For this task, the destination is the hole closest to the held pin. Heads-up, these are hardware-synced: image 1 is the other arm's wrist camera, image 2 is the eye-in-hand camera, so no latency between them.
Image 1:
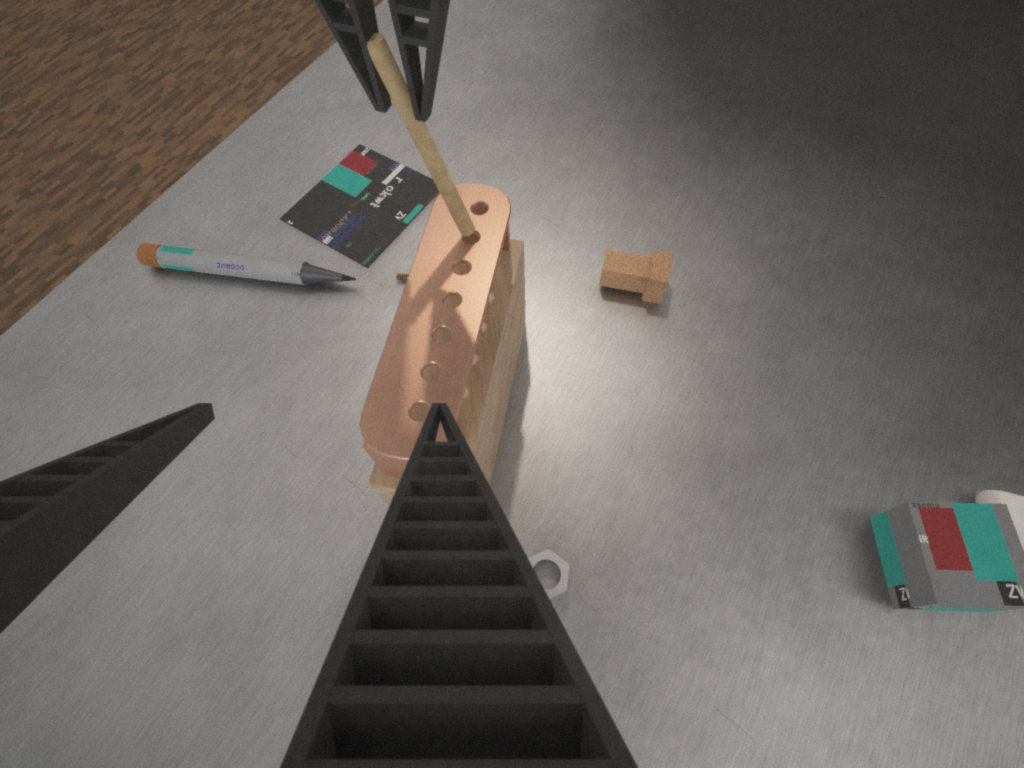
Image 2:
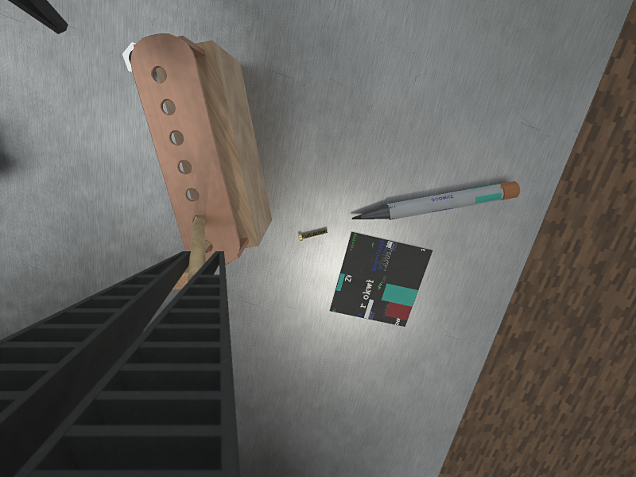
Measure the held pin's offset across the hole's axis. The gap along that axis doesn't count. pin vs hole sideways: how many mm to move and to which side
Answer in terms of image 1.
0.7 mm, right

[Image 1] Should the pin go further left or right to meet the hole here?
right

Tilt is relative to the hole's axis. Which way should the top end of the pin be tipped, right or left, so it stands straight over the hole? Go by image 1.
It should be tipped right.

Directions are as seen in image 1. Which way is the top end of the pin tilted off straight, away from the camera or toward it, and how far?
Away from the camera, 10 degrees

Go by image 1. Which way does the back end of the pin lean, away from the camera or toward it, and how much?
Away from the camera, 10 degrees.
